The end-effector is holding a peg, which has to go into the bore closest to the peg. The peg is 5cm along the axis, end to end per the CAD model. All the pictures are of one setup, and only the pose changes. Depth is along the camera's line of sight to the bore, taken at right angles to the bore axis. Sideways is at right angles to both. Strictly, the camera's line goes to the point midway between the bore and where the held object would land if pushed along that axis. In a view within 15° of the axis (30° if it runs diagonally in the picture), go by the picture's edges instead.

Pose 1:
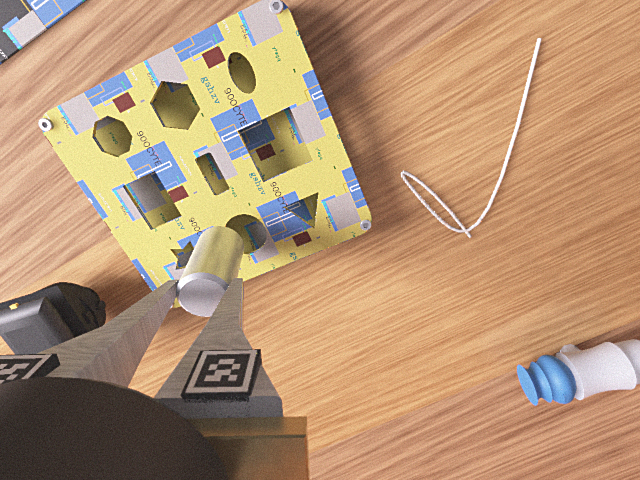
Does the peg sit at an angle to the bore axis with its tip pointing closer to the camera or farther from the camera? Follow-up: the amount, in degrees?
Closer, 4°

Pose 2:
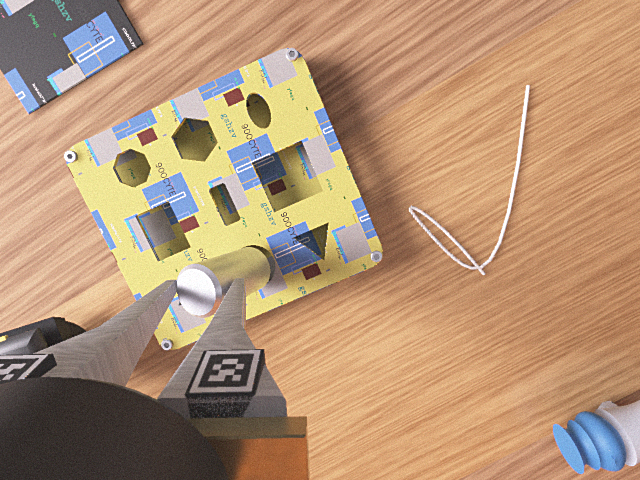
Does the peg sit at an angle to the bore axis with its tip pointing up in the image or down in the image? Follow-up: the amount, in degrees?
Up, 1°

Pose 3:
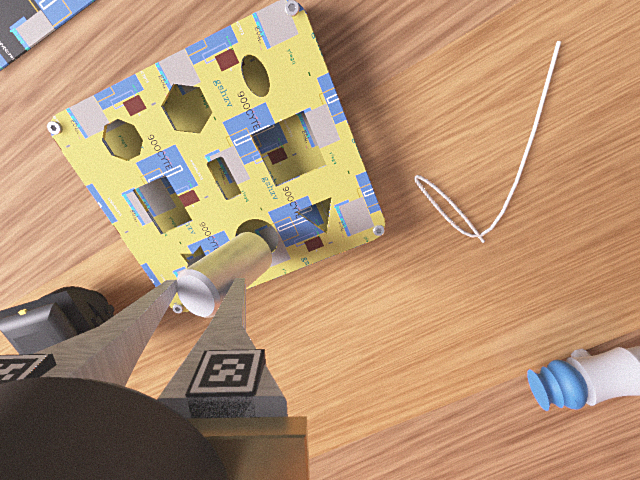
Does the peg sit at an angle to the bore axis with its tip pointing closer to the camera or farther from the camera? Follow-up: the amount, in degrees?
Closer, 12°
